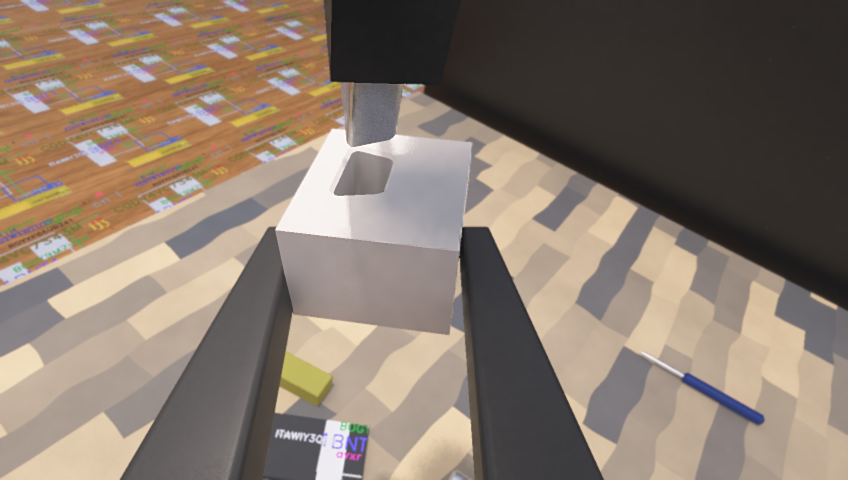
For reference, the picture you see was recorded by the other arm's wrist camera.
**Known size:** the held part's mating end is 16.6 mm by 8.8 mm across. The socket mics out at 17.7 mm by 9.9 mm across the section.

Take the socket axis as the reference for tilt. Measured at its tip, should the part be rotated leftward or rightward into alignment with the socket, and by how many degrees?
Rightward, 6°

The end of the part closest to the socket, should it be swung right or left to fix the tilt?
It should be swung right.

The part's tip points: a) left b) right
a

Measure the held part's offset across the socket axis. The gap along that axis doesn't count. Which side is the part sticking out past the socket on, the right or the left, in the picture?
right

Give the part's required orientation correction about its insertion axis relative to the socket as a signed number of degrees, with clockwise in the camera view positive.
18°

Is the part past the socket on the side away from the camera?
No

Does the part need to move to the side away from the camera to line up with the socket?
Yes

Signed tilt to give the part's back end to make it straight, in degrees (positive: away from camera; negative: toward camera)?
+16°

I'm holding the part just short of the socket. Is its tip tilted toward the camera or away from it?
Away from the camera.

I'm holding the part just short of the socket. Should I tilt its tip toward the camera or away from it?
Toward the camera.
